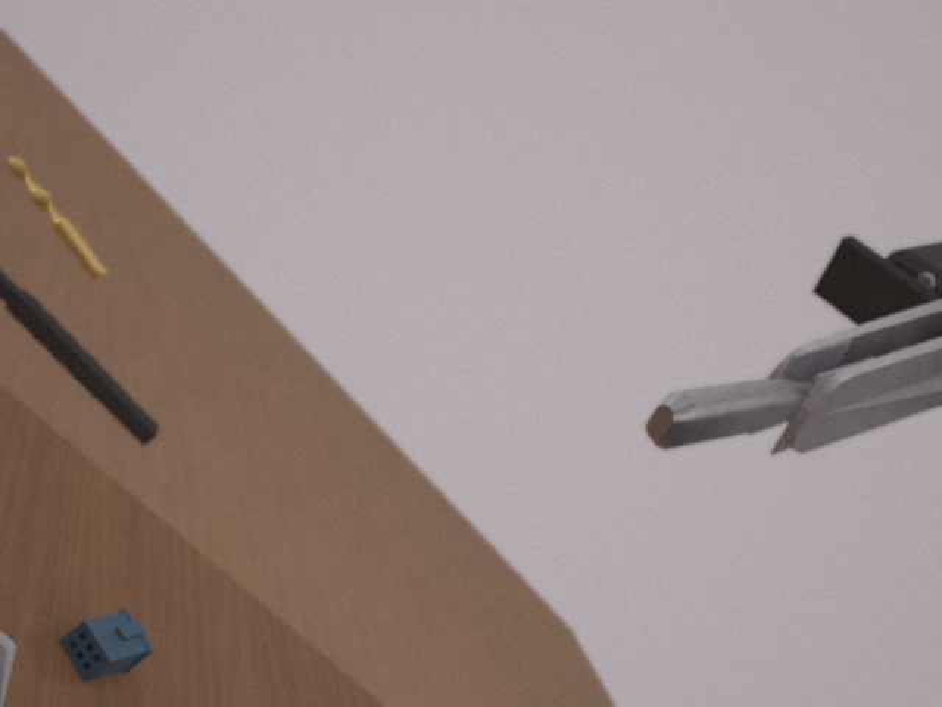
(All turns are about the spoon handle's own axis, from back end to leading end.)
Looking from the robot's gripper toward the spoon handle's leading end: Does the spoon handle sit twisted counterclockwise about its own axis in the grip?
Yes
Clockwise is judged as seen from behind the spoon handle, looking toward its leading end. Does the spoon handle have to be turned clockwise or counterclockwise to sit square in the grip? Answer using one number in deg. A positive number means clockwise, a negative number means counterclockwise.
5
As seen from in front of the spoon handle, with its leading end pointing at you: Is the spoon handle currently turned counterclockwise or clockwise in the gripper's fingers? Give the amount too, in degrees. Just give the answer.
Clockwise, 5°
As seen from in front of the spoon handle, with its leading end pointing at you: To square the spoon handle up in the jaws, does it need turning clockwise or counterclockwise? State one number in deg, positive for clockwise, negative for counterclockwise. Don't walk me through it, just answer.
-5
